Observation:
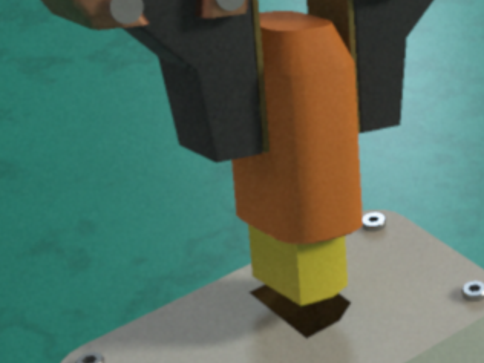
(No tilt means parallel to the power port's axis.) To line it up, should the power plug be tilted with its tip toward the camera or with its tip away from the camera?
Tilt it 15.1° with its tip away from the camera.
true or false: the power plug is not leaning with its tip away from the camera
true
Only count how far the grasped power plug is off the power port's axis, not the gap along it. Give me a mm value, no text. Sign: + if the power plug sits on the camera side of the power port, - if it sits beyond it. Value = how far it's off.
0.8
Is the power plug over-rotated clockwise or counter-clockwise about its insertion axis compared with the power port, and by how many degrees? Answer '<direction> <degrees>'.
clockwise 3.6
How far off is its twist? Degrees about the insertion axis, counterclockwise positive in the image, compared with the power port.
-3.6
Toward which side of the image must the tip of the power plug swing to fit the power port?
Right
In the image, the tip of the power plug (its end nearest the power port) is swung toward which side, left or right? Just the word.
left
